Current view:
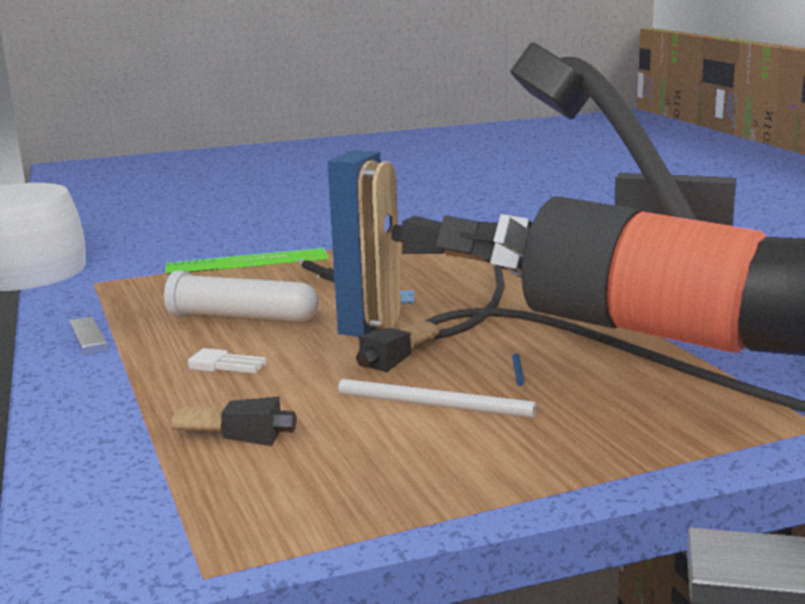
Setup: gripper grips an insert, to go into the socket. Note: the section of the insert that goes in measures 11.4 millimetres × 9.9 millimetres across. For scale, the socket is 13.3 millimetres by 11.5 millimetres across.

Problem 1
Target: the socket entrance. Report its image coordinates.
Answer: (388, 223)

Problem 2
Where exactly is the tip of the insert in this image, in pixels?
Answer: (394, 232)

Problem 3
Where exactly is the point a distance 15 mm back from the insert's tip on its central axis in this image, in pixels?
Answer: (415, 235)

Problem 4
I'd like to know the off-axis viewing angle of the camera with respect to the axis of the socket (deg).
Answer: 65

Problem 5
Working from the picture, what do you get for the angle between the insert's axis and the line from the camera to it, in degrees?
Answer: 65

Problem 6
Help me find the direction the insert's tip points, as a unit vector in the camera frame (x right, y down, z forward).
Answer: [-0.90, -0.13, 0.41]

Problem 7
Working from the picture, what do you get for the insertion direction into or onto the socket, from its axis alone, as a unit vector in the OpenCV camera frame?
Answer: [-0.91, -0.11, 0.41]

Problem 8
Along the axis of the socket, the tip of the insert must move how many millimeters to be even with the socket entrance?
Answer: 6 mm

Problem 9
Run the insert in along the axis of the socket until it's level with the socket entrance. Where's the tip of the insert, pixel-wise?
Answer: (385, 232)

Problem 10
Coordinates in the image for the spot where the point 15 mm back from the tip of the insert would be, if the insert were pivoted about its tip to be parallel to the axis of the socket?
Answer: (415, 234)

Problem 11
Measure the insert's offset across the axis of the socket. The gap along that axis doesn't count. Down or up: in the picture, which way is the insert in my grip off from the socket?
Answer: down

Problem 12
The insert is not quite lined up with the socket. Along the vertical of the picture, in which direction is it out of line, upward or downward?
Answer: Downward

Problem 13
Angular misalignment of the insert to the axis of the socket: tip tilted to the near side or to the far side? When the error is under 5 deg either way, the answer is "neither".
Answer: neither

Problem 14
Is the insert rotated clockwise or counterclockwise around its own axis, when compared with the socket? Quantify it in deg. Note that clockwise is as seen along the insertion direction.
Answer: Can't tell exactly from this view: probably between 21 deg clockwise and 12 deg counterclockwise. I'd look again from closer, or from another side.

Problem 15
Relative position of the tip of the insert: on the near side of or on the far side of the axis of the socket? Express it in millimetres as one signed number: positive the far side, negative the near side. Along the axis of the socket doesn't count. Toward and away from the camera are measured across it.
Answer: -3

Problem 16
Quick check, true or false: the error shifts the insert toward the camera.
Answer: True

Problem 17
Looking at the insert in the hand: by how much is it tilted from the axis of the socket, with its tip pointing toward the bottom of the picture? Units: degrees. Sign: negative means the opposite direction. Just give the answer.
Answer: -1

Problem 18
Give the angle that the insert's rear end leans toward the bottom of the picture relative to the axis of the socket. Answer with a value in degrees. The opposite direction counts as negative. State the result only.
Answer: 1
